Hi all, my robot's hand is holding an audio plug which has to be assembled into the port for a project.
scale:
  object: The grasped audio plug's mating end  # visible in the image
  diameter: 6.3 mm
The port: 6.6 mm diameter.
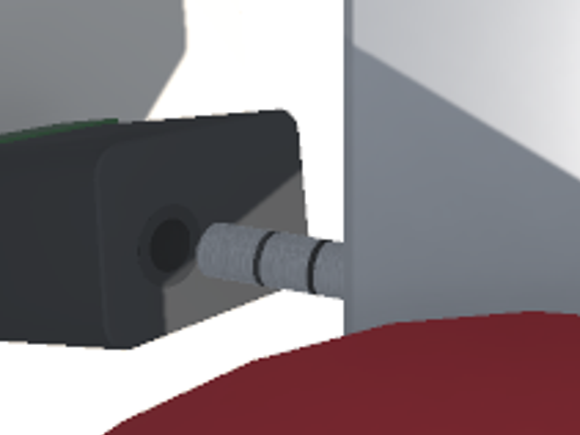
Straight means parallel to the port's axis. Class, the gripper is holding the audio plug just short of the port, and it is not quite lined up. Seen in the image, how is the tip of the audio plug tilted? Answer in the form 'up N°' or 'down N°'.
up 7°

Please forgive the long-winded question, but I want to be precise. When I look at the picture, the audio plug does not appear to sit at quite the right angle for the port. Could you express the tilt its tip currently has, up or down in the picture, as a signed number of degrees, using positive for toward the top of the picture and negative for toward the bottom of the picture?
+7°

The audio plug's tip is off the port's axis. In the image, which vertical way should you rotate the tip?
Down

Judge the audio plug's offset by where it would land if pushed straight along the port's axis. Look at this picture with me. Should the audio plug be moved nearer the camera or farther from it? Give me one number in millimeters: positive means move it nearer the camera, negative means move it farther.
-0.8 mm

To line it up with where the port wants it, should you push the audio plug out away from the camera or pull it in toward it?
Push out

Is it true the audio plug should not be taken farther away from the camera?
No

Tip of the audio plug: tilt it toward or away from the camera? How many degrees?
Away, 14°
